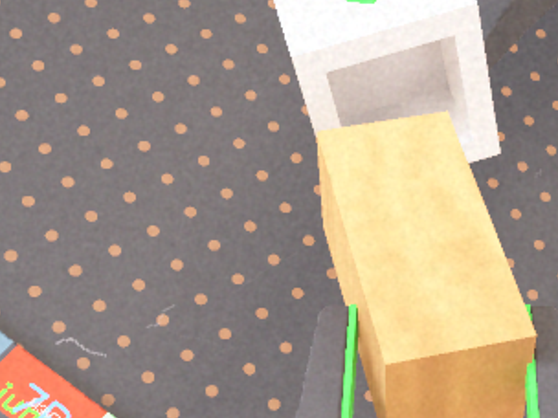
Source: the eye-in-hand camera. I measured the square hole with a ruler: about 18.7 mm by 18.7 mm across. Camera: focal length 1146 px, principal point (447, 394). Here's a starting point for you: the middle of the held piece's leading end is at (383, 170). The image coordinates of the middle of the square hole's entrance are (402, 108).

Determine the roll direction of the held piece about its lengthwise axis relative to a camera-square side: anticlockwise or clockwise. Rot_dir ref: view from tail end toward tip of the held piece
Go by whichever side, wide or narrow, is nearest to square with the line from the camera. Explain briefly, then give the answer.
Across its tip, its midline runs from (319, 180) to (445, 160)
Square to the camera, that would run from (322, 191) to (444, 150)
So it's rolled about 13° clockwise
=> clockwise
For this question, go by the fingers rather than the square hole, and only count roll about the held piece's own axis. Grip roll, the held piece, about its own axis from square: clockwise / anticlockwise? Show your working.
Across its tip, its midline runs from (319, 180) to (445, 160)
Square in the fingers, that would run from (320, 182) to (445, 159)
So it's rolled about 2° clockwise
=> clockwise
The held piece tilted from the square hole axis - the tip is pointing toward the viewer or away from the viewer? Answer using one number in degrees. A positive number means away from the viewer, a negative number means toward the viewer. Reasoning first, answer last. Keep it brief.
If it were straight, the held piece would be seen about 39° from end-on
It's seen about 45° from end-on
Its tail end leans 45 - 39 = 6° away from the viewer, so its tip points toward the viewer
=> -6
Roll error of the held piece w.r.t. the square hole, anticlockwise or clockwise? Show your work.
Across its tip, its midline runs from (319, 180) to (445, 160)
Matched to the square hole, that would run from (321, 188) to (444, 152)
So it's rolled about 10° clockwise
=> clockwise
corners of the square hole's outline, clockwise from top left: (325, 72), (454, 34), (473, 140), (354, 176)
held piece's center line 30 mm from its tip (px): (438, 336)
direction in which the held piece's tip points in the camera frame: [-0.26, -0.79, 0.55]
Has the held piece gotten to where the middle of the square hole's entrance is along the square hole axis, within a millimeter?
no
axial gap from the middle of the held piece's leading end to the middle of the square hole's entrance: 11.9 mm
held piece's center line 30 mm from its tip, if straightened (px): (436, 319)
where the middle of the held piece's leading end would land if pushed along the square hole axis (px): (365, 121)
